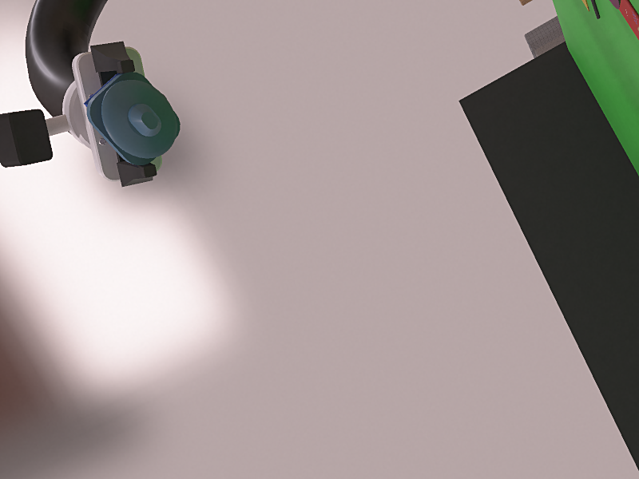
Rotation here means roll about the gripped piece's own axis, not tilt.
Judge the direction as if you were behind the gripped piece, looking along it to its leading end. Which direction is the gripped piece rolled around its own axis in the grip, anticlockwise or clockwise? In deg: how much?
30° clockwise

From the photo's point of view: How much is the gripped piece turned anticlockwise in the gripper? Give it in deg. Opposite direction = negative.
30

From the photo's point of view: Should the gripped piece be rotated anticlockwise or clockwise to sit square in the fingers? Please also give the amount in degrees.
30° clockwise
